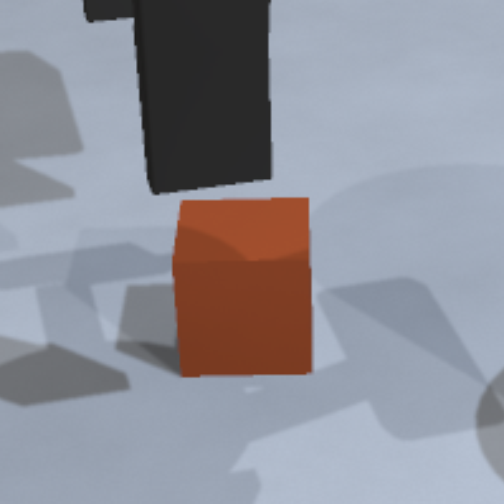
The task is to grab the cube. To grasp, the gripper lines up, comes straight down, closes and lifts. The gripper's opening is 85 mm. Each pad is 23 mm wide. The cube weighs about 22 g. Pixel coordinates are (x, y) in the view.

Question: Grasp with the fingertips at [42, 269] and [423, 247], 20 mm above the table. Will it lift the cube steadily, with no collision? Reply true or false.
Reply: true
